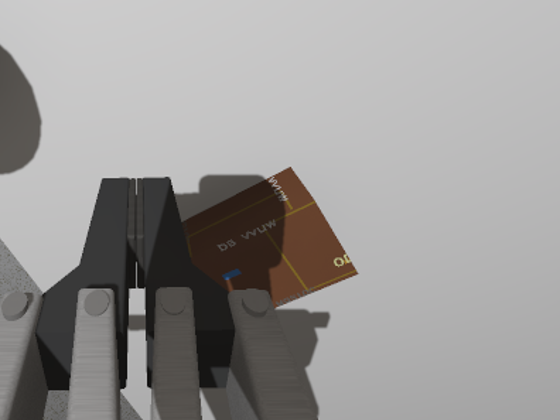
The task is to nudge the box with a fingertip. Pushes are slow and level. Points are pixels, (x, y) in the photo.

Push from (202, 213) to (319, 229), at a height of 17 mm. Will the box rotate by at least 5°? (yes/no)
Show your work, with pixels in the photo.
In the photo, it goes mostly right.
The center of mass is at (257, 250). Projected to the push's height, it's at (259, 256).
The push's line passes above the center of mass.
Pushing right, above the center of mass, turns it clockwise.
Answer: yes
